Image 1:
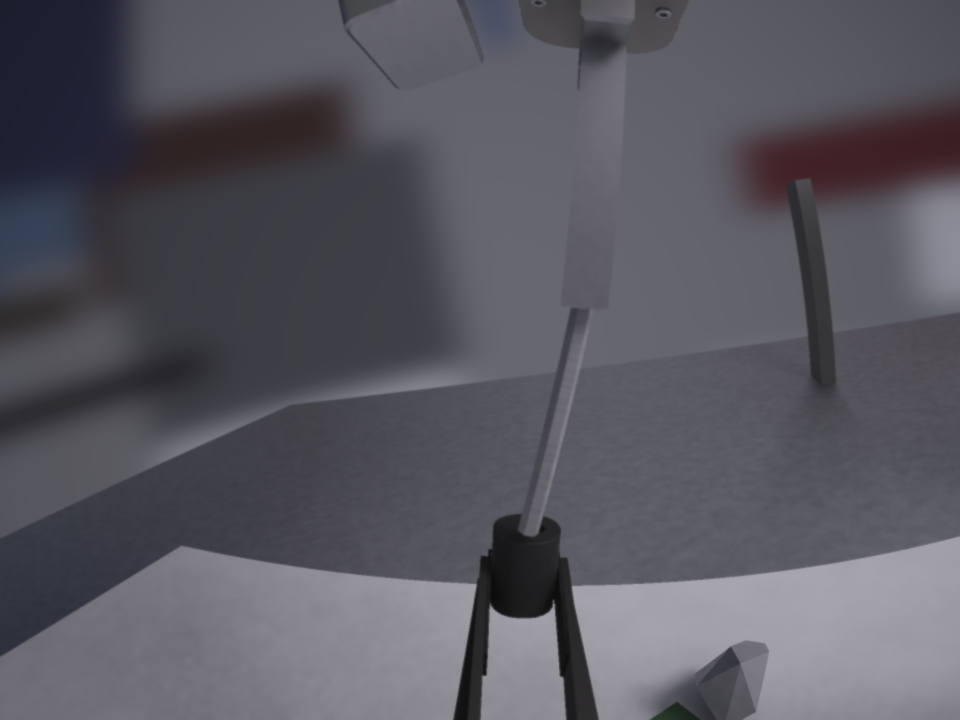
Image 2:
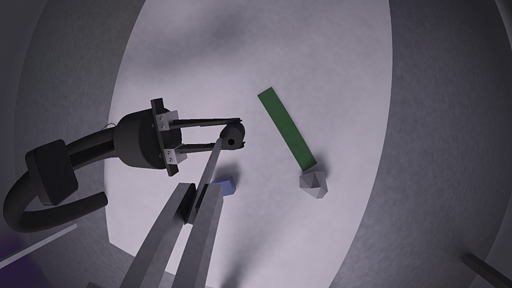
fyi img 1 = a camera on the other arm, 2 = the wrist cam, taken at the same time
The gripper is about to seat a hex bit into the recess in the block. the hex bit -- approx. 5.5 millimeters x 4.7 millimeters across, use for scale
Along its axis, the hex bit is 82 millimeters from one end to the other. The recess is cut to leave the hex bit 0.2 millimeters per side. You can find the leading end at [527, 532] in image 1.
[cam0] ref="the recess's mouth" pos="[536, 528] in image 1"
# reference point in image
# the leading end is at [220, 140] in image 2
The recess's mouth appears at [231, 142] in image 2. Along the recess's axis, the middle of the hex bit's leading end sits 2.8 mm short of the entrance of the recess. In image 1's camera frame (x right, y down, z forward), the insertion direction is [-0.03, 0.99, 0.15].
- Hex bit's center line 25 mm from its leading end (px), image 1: [550, 444]
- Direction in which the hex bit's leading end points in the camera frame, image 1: [-0.20, 0.97, 0.15]
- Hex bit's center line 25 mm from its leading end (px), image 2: [214, 157]
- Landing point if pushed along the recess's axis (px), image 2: [221, 139]
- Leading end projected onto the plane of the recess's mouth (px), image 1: [527, 541]

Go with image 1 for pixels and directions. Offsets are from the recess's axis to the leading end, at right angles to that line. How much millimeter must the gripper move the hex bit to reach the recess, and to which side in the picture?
2.2 mm to the right

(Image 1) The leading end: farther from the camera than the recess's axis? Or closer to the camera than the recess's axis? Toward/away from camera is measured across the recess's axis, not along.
Closer

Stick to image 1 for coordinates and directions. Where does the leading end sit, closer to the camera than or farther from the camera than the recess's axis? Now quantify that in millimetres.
8.0 mm closer

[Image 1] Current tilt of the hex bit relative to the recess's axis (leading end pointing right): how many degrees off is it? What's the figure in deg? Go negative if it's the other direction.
-9.7

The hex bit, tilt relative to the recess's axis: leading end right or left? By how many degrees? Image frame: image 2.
1.4° left

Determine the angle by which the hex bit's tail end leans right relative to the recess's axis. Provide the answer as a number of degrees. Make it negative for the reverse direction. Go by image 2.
1.4
